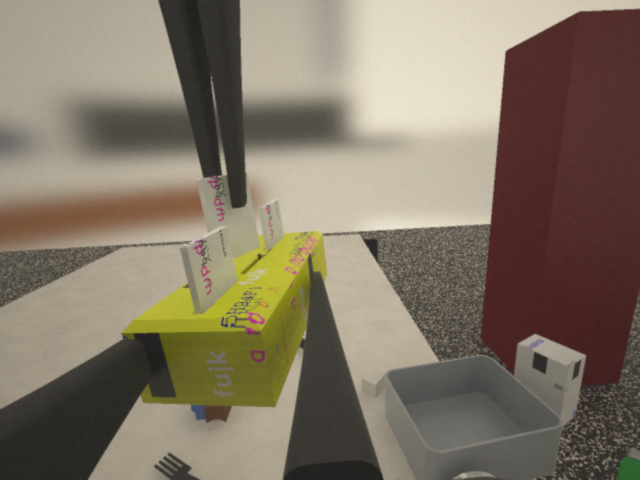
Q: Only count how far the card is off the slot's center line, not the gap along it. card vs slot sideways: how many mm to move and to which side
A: 5.0 mm, right
